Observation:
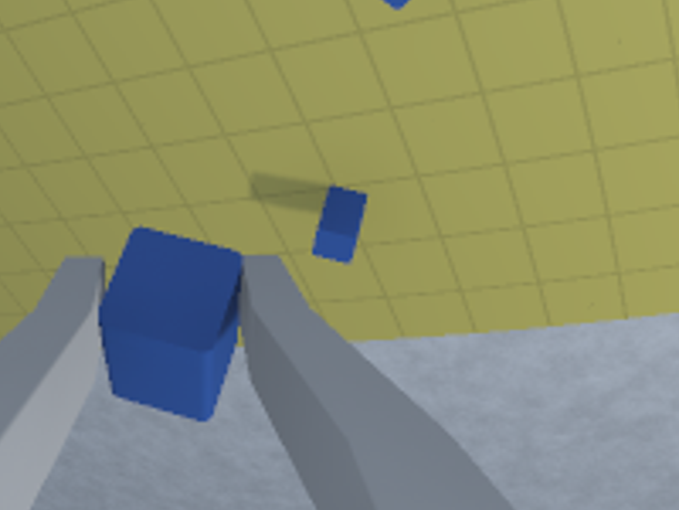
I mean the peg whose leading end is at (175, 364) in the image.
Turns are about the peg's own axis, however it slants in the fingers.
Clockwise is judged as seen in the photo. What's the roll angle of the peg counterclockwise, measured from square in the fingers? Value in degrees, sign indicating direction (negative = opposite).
-18
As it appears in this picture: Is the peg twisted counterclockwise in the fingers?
no
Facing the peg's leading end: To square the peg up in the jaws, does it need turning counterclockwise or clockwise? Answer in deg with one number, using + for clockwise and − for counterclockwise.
+18
